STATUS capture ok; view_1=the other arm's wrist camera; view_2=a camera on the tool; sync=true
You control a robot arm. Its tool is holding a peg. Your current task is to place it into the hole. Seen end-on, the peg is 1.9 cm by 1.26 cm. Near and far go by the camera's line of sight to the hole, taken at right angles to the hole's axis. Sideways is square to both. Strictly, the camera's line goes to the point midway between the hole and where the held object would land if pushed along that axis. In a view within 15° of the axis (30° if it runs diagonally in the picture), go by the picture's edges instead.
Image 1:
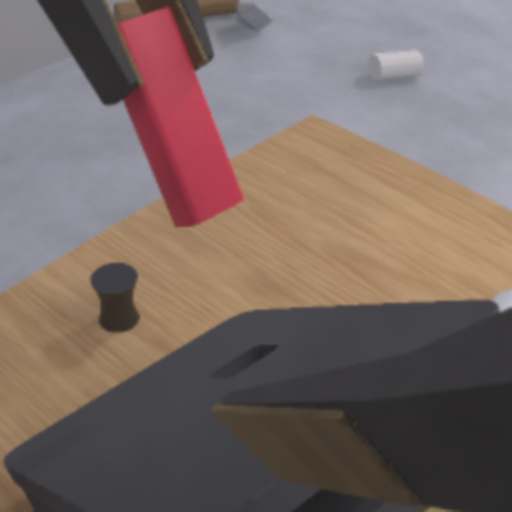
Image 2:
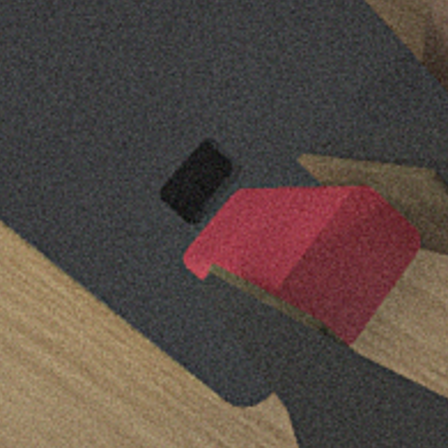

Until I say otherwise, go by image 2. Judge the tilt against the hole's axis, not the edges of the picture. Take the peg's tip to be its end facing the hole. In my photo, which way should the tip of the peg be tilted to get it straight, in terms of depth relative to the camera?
Toward the camera
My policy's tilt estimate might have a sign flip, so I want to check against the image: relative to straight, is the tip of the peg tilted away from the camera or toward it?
The tip is tilted away from the camera.
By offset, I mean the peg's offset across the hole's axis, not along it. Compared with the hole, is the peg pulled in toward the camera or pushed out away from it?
Pulled in
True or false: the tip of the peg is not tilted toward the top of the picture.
True
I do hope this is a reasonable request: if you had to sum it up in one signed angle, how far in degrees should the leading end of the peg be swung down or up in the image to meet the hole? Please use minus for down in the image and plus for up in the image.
+3.5°
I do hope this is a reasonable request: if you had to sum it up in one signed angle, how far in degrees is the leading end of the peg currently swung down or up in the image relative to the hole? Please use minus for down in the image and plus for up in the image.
-3.5°
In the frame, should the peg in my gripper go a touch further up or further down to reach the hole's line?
up
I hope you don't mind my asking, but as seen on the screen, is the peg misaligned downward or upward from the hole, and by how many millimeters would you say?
Downward, 10 mm
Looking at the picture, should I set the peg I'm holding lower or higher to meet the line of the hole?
higher
